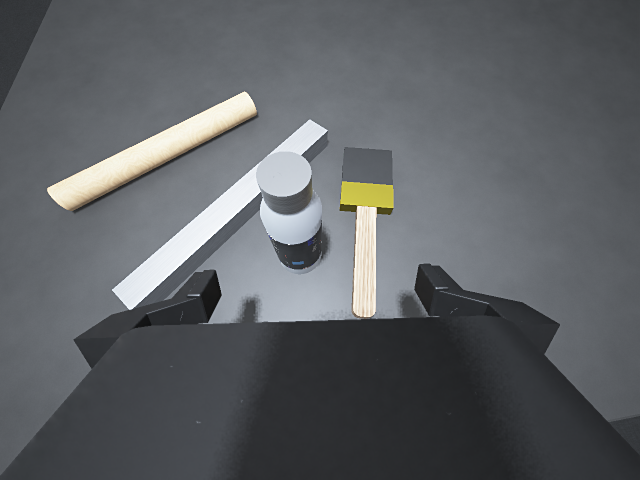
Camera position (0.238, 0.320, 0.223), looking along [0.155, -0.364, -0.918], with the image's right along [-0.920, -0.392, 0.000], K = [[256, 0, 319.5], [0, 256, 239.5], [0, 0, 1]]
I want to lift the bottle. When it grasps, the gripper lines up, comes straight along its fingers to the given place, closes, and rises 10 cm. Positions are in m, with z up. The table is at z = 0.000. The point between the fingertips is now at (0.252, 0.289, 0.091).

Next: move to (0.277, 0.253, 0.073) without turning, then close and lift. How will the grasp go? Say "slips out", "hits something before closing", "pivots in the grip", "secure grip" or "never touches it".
secure grip

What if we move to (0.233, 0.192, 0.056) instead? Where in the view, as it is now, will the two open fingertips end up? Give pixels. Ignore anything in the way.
(323, 189) and (455, 186)

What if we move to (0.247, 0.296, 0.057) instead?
(238, 309) and (401, 304)
